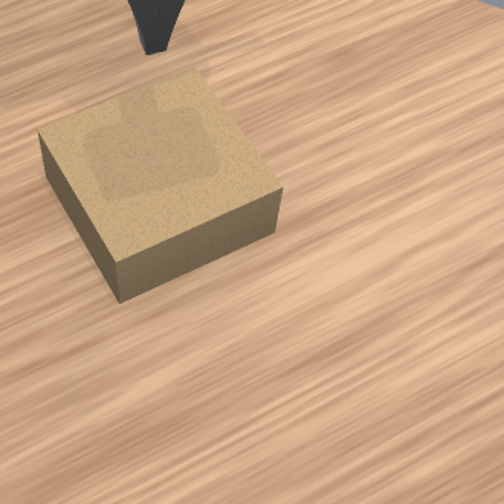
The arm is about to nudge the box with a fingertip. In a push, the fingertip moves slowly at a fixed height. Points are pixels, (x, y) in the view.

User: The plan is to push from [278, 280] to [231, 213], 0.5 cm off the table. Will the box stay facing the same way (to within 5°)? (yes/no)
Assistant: no

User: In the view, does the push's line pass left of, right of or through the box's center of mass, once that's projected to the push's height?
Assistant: Right of it

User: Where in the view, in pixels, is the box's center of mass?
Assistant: [157, 181]

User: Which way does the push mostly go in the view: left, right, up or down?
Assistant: up
